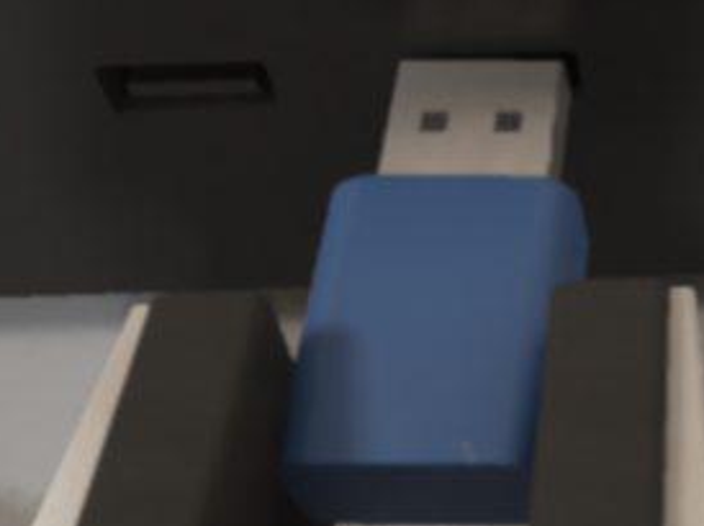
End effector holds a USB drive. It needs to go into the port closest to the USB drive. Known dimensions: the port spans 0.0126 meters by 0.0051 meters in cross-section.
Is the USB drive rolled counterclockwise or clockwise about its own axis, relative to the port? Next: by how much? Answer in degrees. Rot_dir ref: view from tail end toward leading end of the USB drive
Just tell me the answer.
0°

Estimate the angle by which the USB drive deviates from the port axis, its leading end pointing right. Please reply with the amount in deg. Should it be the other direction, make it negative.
1

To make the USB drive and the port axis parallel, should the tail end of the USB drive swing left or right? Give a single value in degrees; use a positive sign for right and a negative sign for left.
1

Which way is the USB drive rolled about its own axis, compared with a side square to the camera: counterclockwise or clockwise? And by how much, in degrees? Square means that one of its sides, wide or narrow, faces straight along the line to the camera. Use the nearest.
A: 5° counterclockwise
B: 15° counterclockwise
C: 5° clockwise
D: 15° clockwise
B

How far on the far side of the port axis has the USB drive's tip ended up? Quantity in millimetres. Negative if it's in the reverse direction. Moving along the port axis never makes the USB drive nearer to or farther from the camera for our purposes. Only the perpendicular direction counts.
-0.6

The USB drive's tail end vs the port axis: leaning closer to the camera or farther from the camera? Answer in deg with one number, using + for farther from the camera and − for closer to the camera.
6

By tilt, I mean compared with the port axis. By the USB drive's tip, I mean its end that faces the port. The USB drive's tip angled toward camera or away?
toward
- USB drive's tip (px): [486, 77]
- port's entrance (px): [496, 77]
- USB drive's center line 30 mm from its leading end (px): [424, 457]
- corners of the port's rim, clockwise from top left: [405, 56], [577, 51], [584, 98], [418, 103]
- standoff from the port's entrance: 0.6 mm
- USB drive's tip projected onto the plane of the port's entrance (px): [487, 71]
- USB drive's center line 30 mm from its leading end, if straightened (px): [439, 433]
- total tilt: 7°
